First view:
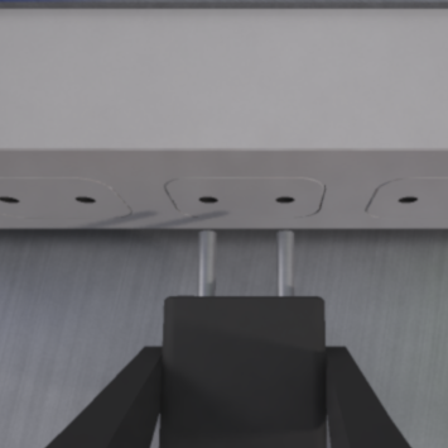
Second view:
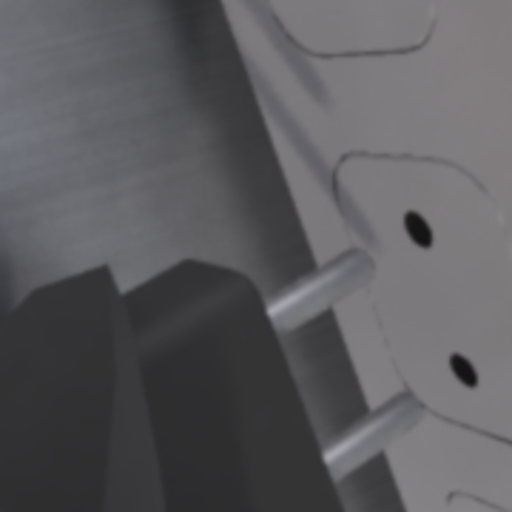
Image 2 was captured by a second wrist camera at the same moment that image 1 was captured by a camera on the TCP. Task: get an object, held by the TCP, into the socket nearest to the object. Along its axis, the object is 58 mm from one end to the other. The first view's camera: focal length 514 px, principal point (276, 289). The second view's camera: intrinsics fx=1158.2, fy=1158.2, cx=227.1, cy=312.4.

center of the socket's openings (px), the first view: (246, 200)
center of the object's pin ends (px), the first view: (246, 231)
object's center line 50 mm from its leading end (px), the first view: (244, 443)
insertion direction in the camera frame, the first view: [0.00, -0.99, 0.16]
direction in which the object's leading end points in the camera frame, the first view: [0.00, -0.99, 0.16]
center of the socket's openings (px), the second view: (441, 301)
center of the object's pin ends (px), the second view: (390, 335)
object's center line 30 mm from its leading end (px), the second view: (177, 472)
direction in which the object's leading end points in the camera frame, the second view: [0.80, -0.47, 0.37]
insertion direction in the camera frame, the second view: [0.80, -0.48, 0.37]
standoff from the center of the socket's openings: 8 mm
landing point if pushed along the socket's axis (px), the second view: (441, 302)
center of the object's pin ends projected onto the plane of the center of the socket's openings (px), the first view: (246, 199)

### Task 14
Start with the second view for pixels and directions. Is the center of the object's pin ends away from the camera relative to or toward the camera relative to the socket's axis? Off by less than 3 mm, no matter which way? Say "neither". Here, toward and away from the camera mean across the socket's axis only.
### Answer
neither

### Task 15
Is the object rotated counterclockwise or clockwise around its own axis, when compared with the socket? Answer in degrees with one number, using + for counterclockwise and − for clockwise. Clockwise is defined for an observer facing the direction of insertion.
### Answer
0.0

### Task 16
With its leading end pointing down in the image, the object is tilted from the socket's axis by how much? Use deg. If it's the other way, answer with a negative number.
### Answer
0.0

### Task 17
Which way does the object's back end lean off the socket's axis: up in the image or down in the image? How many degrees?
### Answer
0.0°
